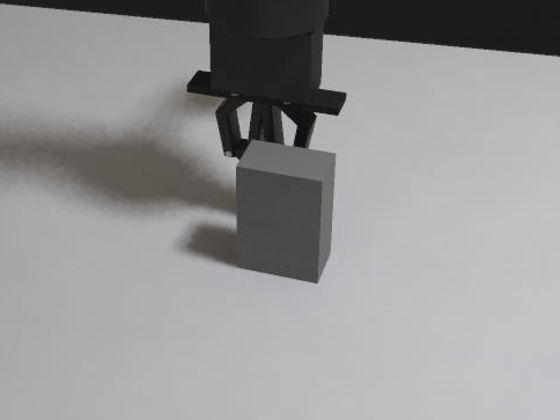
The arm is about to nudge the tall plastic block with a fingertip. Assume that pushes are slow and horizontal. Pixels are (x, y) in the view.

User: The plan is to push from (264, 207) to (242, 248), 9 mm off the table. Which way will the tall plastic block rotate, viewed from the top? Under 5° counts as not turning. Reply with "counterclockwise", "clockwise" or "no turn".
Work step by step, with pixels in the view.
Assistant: In the view, it goes mostly down.
The center of mass is at (285, 211). Projected to the push's height, it's at (284, 249).
The push's line passes left of the center of mass.
Pushing down, left of the center of mass, turns it counterclockwise.
Answer: counterclockwise
